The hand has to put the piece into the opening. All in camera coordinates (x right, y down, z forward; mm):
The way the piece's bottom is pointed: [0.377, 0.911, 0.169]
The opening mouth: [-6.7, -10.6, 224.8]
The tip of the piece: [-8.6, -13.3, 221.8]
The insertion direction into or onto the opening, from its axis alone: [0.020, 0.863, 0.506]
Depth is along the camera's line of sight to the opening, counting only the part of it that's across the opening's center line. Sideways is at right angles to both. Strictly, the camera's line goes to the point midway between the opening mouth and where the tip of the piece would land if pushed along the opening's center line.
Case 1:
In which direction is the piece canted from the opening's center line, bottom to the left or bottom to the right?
right
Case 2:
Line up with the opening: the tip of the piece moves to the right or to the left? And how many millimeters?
right, 1.8 mm
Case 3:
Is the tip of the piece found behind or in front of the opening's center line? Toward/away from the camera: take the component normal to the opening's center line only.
in front
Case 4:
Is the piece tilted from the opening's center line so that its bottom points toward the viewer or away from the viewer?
toward
